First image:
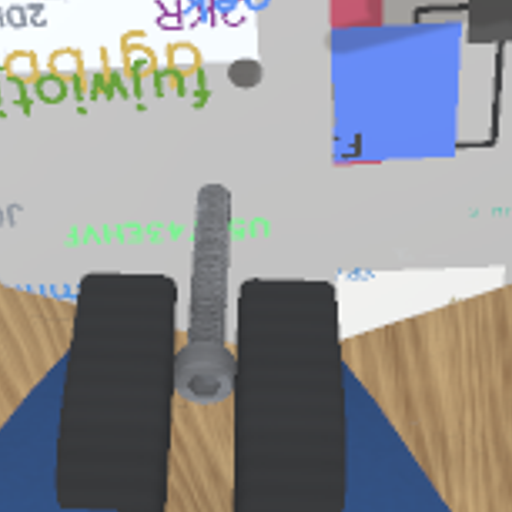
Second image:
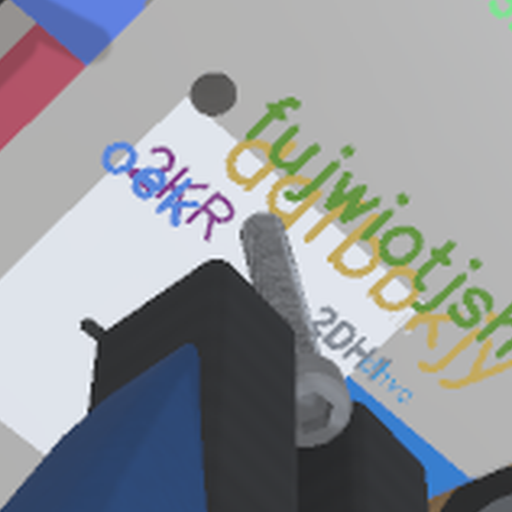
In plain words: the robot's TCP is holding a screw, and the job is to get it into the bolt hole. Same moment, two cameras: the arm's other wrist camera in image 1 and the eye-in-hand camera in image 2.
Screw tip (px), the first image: (214, 196)
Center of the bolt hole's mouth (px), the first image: (245, 73)
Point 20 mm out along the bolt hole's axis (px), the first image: (242, 212)
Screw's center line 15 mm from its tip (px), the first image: (207, 318)
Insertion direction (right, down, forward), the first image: [0.04, -0.73, 0.68]
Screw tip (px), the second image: (262, 231)
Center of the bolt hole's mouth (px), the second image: (213, 94)
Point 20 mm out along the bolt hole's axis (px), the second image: (242, 216)
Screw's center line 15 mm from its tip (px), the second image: (292, 347)
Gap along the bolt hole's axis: 18.1 mm
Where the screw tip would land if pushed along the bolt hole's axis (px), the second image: (234, 120)
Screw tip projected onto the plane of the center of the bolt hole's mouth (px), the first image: (218, 71)
